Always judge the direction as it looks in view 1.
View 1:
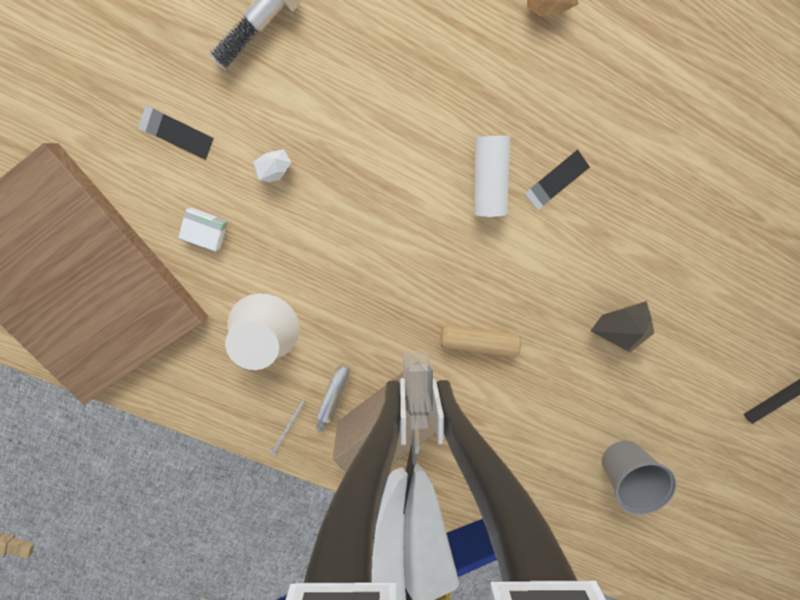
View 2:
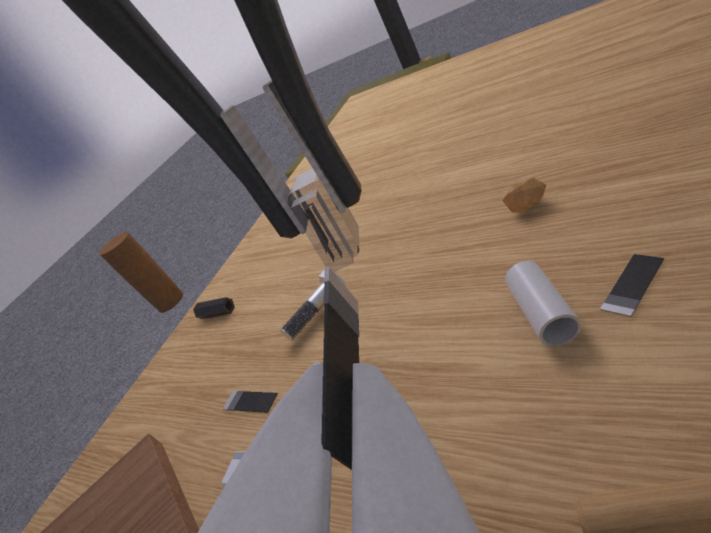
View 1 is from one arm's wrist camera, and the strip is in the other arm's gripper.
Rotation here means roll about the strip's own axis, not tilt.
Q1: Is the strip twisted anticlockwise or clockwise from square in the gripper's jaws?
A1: Clockwise
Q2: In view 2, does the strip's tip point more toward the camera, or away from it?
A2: Away
